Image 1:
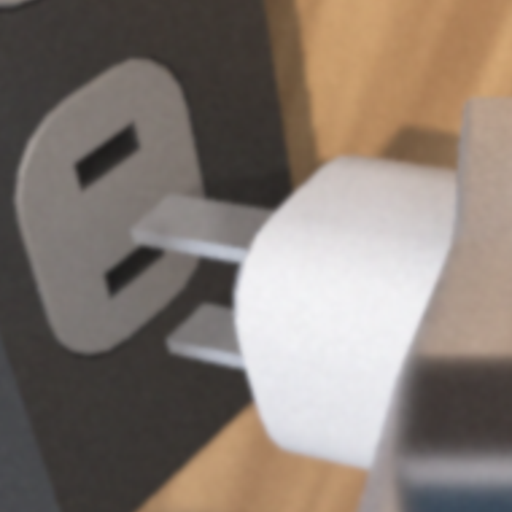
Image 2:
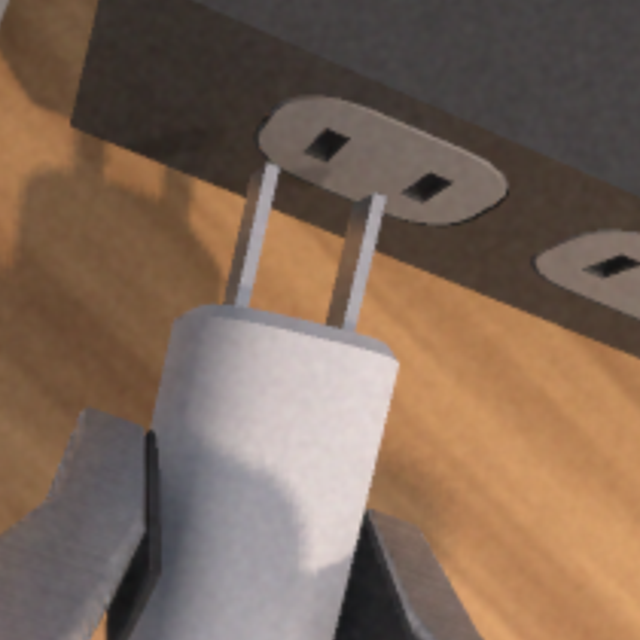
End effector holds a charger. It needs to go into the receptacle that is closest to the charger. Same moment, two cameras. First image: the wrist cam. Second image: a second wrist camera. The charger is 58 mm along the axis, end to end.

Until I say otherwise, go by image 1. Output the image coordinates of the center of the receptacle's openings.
(121, 211)
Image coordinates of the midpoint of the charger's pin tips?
(167, 273)
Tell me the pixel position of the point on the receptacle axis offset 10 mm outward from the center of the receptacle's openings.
(203, 244)
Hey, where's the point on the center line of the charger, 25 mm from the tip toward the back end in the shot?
(390, 316)
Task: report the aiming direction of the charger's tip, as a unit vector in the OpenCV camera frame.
[-0.90, -0.18, 0.40]
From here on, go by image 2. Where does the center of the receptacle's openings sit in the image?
(376, 167)
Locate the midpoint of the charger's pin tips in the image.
(318, 182)
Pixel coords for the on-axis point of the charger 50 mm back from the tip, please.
(221, 608)
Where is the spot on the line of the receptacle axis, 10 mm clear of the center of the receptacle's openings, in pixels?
(349, 249)
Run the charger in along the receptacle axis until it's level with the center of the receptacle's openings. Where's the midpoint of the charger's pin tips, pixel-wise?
(330, 147)
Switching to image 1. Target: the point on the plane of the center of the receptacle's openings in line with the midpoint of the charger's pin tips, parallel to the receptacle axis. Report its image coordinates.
(134, 260)
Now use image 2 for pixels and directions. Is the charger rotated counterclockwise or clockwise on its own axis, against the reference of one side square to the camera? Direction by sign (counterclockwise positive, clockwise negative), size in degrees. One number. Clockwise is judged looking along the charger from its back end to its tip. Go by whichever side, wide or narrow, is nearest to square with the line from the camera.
-16.5
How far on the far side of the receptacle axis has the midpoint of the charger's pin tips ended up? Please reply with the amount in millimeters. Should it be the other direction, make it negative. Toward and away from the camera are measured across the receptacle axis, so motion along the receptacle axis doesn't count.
-1.4
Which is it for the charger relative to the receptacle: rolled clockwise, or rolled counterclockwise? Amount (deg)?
clockwise, 2.0 degrees
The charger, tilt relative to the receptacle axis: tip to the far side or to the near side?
near side
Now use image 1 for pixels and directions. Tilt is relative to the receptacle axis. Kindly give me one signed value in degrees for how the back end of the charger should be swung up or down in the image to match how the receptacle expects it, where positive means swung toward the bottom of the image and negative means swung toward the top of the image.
+9.7°
